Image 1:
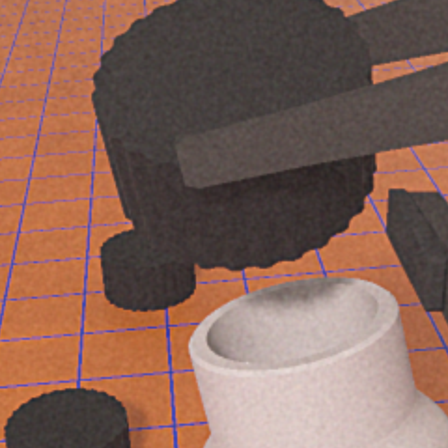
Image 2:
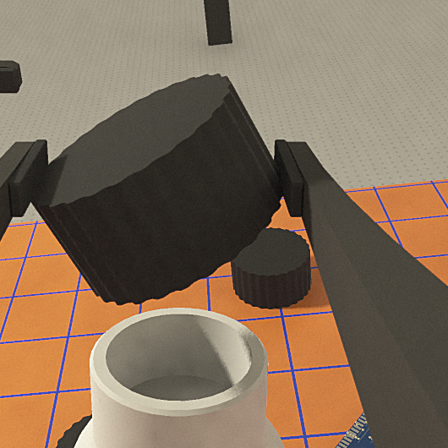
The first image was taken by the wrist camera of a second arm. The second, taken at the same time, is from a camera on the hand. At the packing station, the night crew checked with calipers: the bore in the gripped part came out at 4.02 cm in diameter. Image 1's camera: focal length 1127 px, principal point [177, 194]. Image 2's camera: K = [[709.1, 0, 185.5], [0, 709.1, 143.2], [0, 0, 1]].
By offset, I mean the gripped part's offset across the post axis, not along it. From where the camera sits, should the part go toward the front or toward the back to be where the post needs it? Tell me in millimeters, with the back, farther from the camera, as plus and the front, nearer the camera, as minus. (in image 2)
-1.6 mm
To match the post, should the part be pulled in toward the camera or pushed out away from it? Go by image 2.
Pulled in
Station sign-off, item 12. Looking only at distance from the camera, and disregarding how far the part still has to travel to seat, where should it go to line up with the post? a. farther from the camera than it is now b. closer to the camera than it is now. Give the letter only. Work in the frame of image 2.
b
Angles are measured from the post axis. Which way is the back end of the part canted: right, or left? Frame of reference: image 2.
It's canted left.
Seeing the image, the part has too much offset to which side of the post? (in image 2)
The right
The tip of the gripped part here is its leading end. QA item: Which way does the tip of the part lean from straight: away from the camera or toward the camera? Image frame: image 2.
The tip leans 2.6° away from the camera.
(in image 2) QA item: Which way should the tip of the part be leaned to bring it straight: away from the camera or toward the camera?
The tip should be leaned 2.6° toward the camera.
